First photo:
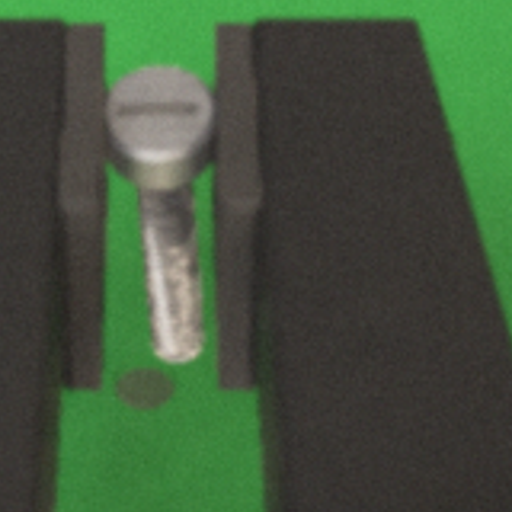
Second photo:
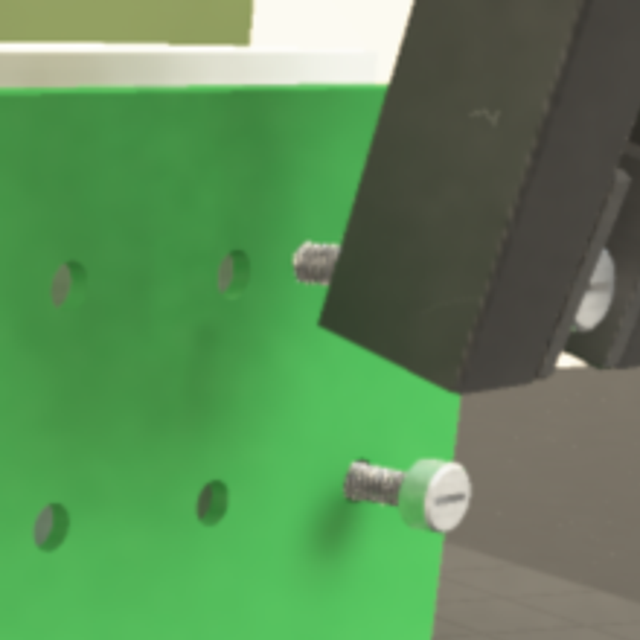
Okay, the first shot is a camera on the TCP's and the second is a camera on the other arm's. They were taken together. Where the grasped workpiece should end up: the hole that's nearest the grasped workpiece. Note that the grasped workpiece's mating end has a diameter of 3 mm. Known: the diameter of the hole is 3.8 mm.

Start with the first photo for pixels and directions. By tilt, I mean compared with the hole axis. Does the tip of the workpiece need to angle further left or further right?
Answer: Further left
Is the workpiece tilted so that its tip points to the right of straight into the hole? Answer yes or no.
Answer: yes
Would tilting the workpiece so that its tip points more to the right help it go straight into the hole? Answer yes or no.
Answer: no
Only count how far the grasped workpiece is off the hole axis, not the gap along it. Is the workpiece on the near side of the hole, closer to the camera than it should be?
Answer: Yes
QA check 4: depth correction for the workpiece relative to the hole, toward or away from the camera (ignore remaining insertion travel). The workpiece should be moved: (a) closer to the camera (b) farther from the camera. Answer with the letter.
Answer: b
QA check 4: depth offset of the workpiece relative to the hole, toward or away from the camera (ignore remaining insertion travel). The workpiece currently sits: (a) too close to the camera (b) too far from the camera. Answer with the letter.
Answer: a
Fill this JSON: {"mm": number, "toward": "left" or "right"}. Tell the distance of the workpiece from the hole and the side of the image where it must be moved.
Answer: {"mm": 1.9, "toward": "left"}
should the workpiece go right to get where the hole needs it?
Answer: no
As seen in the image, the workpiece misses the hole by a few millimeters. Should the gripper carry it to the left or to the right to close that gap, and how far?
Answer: To the left, 1.9 mm
